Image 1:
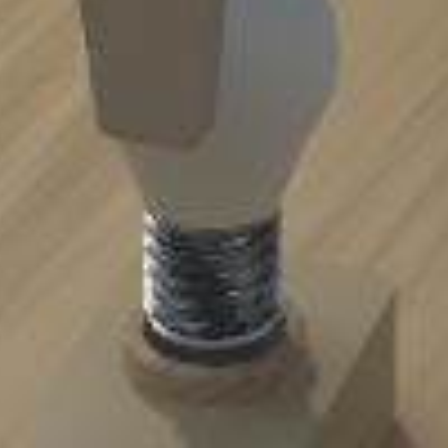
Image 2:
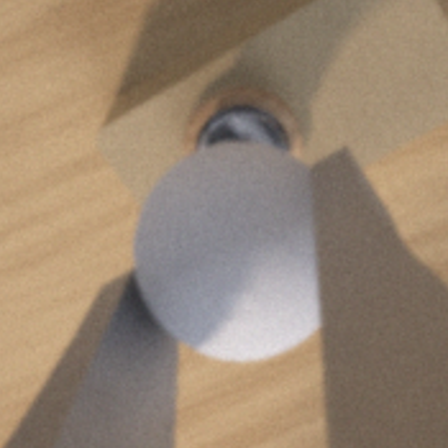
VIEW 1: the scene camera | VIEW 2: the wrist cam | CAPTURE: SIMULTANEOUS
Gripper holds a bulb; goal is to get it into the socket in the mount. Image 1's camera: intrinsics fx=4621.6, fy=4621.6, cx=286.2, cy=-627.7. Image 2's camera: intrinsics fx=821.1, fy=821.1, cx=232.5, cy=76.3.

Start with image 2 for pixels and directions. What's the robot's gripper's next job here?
It's lined up and straight, so push it straight in.
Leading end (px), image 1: (213, 315)
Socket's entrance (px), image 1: (214, 326)
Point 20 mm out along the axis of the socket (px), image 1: (213, 182)
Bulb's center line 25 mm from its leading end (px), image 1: (211, 134)
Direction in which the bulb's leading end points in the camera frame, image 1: [0.00, 0.94, 0.34]
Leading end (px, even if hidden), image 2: (244, 152)
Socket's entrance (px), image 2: (242, 149)
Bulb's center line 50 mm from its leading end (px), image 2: (238, 301)
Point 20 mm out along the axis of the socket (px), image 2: (241, 194)
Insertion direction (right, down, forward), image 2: [0.02, -0.29, 0.96]
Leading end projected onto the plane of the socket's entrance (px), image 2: (244, 149)
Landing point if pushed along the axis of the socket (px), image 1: (213, 327)

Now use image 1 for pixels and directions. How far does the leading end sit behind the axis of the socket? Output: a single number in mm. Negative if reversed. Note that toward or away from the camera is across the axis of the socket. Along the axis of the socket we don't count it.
-0.2
